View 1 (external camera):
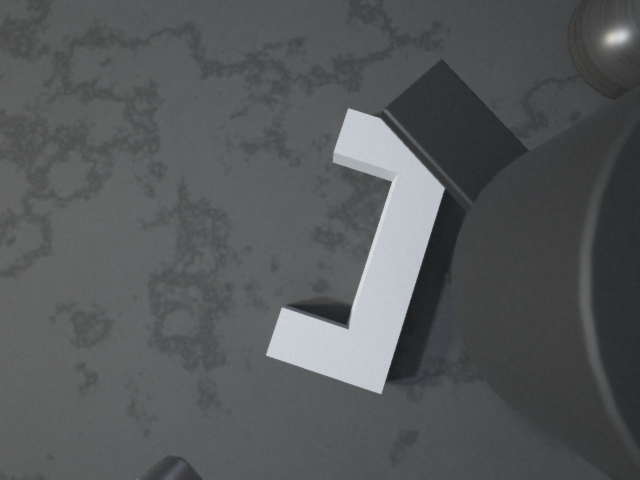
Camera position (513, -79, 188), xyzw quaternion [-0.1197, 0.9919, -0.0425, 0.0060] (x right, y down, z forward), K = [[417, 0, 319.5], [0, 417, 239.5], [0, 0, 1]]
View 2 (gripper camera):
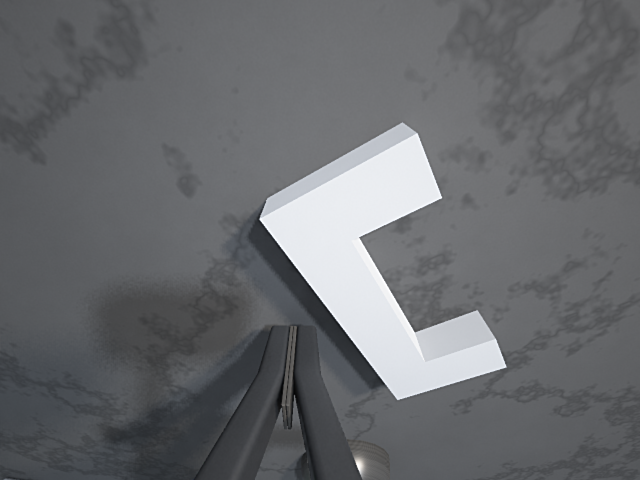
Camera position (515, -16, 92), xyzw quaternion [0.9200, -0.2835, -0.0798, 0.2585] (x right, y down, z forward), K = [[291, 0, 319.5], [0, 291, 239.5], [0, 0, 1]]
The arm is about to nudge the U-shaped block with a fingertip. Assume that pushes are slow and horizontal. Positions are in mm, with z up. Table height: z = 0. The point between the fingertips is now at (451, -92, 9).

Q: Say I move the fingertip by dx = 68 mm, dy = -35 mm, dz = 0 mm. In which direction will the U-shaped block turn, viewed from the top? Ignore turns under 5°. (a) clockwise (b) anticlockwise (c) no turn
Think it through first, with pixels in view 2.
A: The push goes from (294, 337) to (479, 321).
In view 2, it goes mostly right.
The center of mass is at (385, 297).
The push's line passes below the center of mass.
Pushing right, below the center of mass, turns it counterclockwise.
Answer: b

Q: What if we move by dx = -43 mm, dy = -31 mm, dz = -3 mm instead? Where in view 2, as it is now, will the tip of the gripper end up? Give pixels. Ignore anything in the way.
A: (263, 398)
